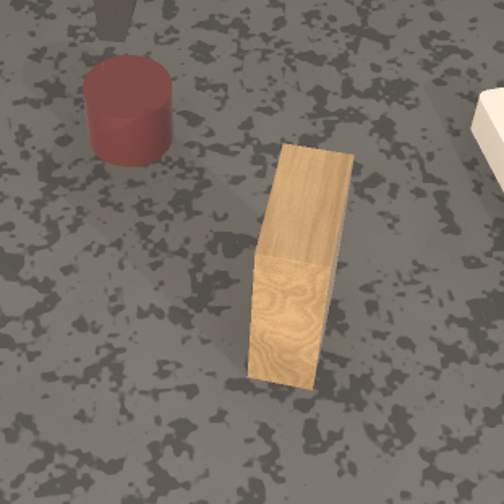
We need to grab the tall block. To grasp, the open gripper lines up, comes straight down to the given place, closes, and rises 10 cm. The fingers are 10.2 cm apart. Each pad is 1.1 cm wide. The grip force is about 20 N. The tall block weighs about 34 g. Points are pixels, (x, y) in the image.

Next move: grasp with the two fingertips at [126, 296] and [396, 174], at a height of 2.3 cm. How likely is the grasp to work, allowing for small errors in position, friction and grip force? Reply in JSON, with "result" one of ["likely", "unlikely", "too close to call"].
{"result": "unlikely"}
